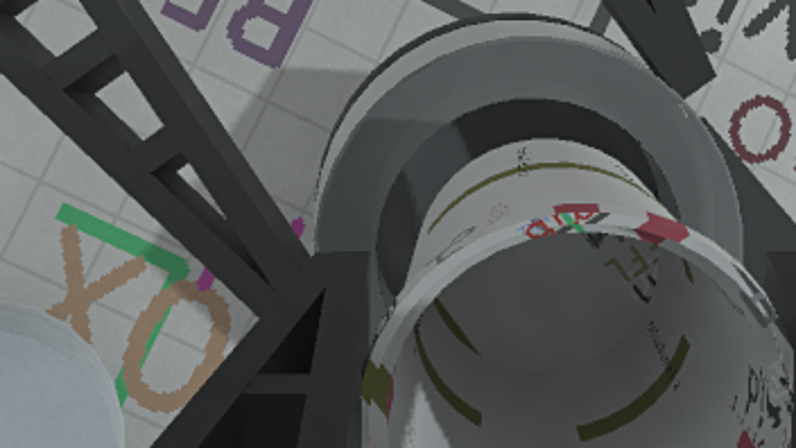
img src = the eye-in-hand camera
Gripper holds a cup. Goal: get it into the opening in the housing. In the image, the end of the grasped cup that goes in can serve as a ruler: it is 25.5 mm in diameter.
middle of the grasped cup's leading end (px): (542, 259)
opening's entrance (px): (530, 252)
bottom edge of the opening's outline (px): (530, 405)
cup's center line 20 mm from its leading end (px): (562, 345)
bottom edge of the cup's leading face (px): (540, 375)
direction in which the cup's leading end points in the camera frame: [-0.06, -0.20, 0.98]
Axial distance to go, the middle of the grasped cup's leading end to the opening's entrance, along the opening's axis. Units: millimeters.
Hard to tell from nearly end-on: about 0 to 8 mm. A look from the side would settle it.
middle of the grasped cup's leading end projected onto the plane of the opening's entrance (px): (539, 252)
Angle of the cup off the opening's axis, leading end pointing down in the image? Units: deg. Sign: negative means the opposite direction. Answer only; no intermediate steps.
-9
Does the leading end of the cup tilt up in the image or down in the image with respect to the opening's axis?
up
